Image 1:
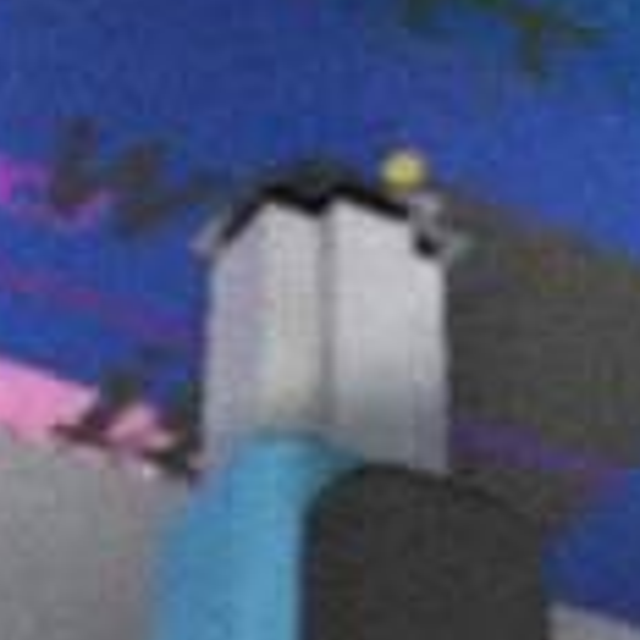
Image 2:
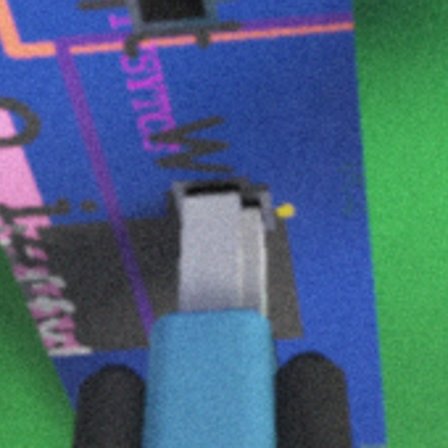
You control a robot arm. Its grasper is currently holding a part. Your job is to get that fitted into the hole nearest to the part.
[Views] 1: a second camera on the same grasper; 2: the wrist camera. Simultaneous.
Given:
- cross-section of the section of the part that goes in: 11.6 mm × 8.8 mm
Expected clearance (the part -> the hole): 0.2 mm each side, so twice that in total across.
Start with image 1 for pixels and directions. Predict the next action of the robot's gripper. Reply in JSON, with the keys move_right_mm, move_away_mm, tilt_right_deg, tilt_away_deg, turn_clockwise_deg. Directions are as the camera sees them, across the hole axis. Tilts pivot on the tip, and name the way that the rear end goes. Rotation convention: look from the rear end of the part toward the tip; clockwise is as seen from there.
{"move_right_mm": 0.1, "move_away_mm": 0.1, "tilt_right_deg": 0, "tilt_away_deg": 0, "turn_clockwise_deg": 0}
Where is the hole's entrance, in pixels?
(329, 242)
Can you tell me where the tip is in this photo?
(327, 261)
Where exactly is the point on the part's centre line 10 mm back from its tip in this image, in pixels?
(325, 424)
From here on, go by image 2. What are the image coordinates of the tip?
(217, 222)
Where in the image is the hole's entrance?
(217, 214)
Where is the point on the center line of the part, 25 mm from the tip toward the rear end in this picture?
(214, 441)
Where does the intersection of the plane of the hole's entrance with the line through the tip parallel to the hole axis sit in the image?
(217, 213)
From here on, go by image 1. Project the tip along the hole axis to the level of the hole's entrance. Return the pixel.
(327, 242)
